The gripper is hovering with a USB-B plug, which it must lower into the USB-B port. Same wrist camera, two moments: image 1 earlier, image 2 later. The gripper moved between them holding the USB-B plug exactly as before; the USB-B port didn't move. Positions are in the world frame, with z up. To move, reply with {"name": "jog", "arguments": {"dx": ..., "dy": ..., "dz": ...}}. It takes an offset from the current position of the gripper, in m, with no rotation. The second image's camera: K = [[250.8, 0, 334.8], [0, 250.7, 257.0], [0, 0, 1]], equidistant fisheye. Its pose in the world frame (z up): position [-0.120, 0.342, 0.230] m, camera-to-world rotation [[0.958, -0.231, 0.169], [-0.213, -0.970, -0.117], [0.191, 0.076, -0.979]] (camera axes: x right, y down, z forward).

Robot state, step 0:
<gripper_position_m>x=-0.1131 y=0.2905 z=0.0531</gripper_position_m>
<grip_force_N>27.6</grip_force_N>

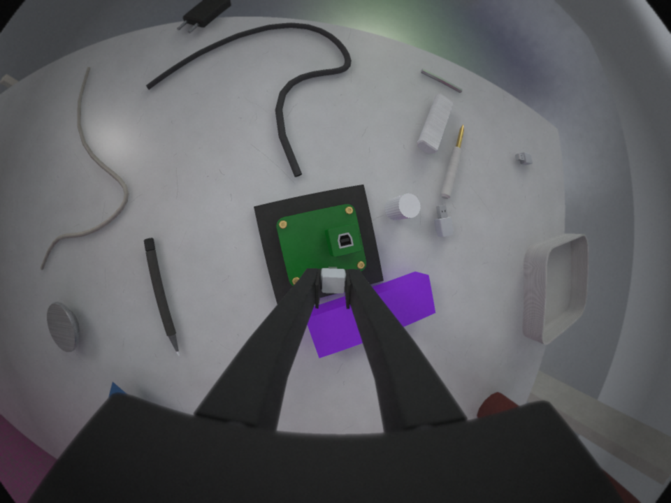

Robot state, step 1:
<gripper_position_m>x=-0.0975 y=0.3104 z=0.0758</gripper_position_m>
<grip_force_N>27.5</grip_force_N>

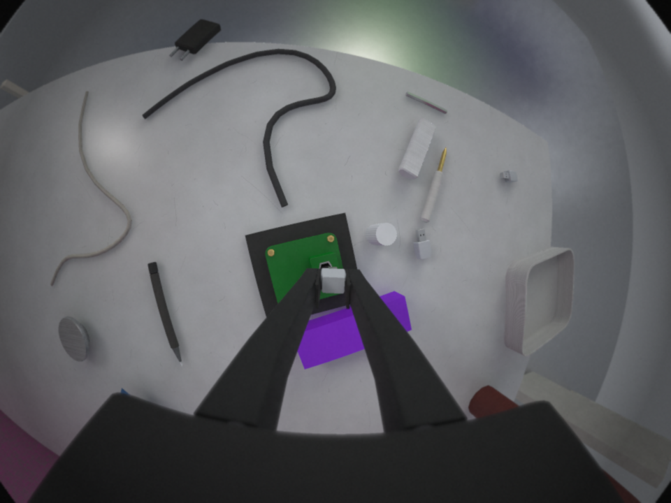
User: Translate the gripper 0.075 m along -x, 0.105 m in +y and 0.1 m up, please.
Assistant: {"name": "jog", "arguments": {"dx": -0.0750, "dy": 0.1050, "dz": 0.1000}}
